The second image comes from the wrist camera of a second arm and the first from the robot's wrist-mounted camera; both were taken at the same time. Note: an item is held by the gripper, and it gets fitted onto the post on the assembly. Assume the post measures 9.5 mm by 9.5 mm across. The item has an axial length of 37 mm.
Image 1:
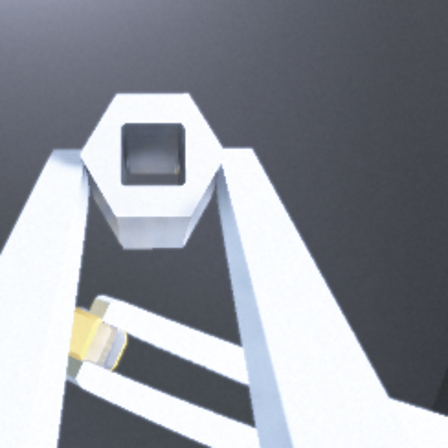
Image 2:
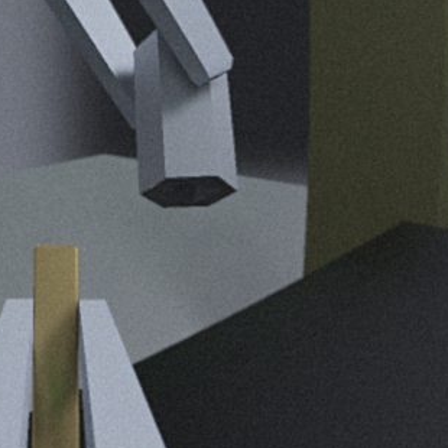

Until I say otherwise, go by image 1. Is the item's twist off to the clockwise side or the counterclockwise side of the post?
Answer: counterclockwise
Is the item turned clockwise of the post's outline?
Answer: No.
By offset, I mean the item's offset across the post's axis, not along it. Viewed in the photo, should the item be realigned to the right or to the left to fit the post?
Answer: Left
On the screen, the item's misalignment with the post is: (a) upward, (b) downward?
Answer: (a) upward
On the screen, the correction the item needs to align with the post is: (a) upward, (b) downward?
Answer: (b) downward
